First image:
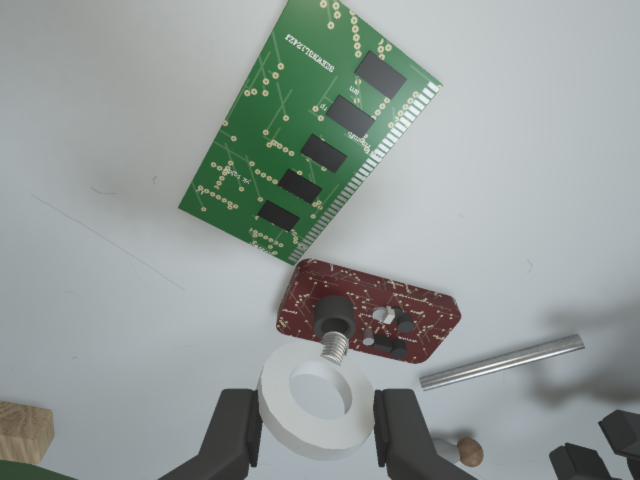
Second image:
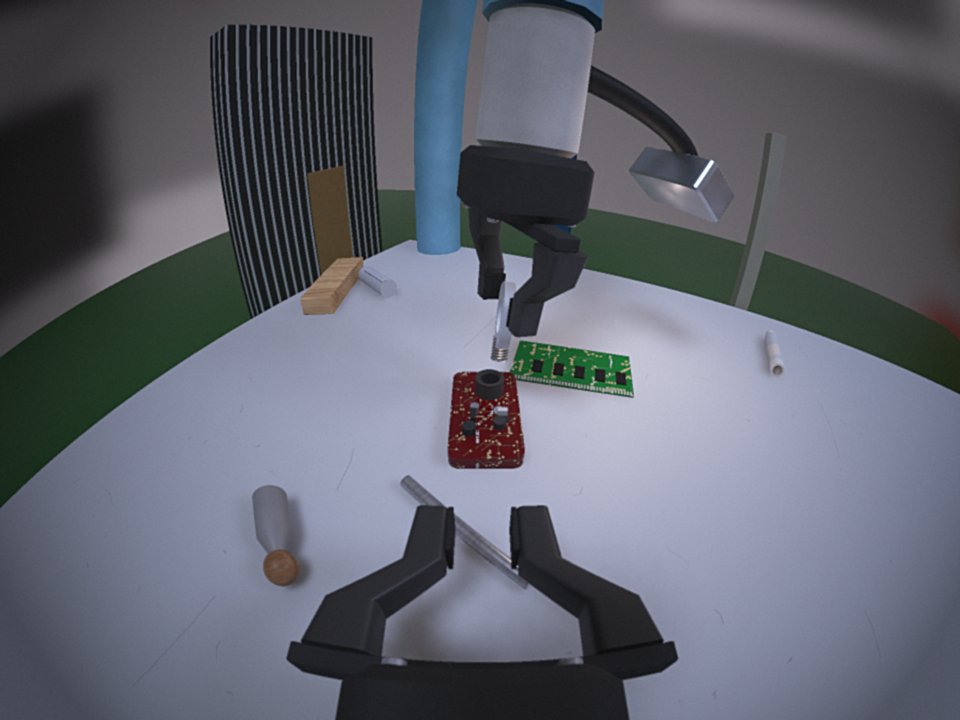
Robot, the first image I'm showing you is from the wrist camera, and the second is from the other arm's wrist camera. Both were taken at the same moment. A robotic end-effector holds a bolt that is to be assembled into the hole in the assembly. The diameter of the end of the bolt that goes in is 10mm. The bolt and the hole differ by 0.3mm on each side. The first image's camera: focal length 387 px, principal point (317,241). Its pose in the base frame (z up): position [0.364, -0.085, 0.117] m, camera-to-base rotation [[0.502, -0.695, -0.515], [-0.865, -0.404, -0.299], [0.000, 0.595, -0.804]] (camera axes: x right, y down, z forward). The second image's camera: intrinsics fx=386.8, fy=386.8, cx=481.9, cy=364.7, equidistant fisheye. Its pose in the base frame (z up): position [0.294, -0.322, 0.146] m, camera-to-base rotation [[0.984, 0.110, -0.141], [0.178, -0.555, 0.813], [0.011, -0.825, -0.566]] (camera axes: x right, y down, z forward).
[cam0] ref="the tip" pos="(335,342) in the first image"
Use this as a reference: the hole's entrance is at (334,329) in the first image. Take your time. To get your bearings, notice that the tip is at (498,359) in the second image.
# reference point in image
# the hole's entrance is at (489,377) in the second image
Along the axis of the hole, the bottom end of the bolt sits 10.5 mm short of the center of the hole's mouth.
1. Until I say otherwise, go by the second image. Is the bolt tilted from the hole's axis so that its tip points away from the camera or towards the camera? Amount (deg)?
towards, 18 deg
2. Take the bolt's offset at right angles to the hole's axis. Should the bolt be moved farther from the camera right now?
No
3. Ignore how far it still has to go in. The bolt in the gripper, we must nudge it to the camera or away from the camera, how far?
To the camera, 2 mm.
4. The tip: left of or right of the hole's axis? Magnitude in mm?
right, 5 mm
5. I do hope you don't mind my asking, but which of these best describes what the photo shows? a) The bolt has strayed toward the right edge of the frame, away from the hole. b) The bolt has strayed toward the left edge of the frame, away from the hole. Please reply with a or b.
a
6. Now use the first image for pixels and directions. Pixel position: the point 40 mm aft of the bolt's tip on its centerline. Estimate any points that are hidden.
(302,437)
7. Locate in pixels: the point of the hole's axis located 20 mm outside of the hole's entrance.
(336,374)
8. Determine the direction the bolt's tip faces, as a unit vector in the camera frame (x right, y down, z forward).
[0.26, -0.40, 0.88]
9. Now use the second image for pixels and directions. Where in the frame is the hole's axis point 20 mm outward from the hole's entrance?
(490,346)
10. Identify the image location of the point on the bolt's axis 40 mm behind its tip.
(508,287)
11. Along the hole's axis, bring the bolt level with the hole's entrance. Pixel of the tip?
(498,375)
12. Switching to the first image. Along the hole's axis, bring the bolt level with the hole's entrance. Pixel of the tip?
(334,319)
